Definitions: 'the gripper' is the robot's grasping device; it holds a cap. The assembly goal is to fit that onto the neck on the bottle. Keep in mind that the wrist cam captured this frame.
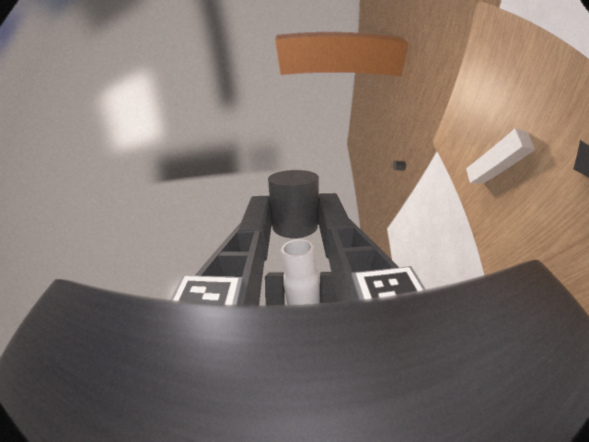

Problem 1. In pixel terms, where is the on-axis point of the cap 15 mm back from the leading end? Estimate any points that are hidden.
(294, 197)

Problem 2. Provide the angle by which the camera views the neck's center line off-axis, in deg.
57

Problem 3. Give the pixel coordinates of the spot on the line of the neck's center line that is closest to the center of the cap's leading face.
(295, 227)

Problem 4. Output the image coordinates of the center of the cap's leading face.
(295, 226)

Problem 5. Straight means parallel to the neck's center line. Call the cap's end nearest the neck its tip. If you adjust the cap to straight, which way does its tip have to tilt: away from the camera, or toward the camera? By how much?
Toward the camera, 3 degrees

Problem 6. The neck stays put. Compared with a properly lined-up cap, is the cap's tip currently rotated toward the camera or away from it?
The tip is rotated 3° away from the camera.

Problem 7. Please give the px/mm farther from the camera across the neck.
1.1

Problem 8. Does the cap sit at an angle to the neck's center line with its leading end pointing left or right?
Left

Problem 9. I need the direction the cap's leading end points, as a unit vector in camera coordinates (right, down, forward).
[0.02, 0.89, 0.46]

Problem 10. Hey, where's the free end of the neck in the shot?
(297, 247)

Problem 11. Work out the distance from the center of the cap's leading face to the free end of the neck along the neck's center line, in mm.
11.3

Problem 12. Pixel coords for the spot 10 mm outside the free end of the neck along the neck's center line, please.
(295, 230)

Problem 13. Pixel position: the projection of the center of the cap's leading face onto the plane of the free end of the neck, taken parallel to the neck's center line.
(297, 245)

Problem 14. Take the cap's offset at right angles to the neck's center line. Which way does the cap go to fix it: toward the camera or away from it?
Toward the camera, 1.9 mm.

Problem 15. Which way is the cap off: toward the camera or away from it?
Away from the camera, 1.9 mm.

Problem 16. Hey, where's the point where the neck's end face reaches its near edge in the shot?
(298, 257)

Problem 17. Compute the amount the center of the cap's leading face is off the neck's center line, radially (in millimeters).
1.9

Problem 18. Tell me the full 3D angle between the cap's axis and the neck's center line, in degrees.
5
